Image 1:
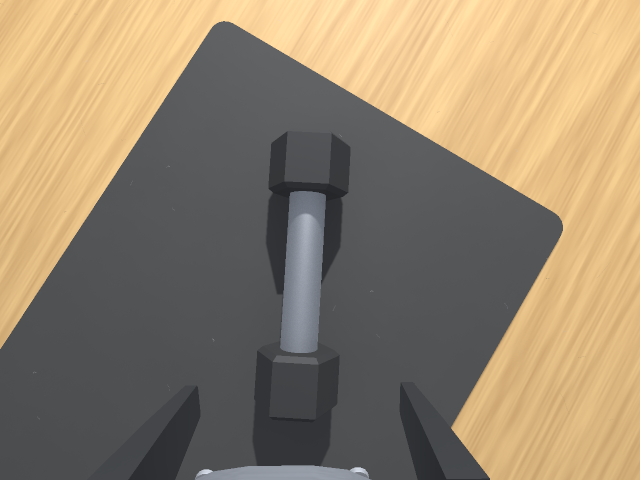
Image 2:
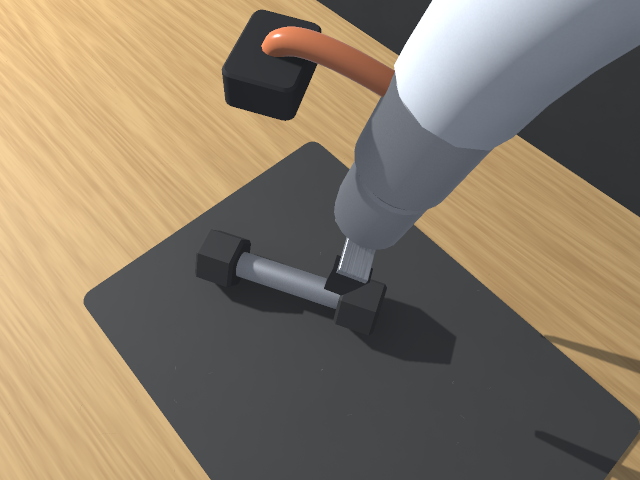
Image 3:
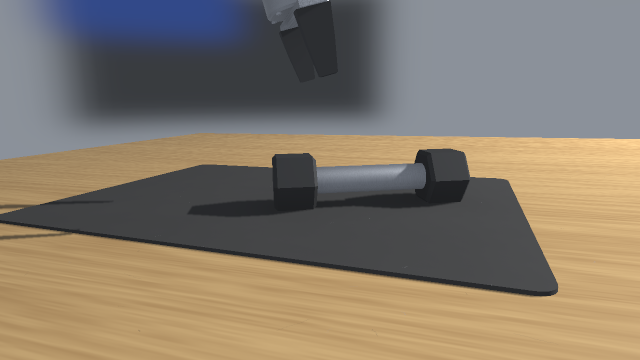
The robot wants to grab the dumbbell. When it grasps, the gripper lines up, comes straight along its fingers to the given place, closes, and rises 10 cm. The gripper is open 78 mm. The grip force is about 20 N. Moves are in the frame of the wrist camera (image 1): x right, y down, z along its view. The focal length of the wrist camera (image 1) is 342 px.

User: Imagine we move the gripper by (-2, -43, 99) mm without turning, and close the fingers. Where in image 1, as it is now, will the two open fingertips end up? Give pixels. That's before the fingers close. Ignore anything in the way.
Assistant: (247, 269) and (362, 267)

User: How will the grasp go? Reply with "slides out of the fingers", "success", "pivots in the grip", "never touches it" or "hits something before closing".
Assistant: success
